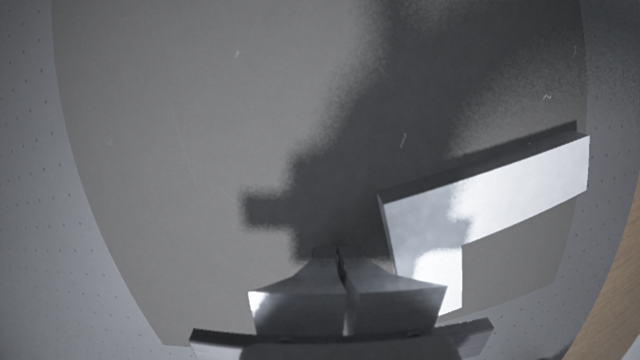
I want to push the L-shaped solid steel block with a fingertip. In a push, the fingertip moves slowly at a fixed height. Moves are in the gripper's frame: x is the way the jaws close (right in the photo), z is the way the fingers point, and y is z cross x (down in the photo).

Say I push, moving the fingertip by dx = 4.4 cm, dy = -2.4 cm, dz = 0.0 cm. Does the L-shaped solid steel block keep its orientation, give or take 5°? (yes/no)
no
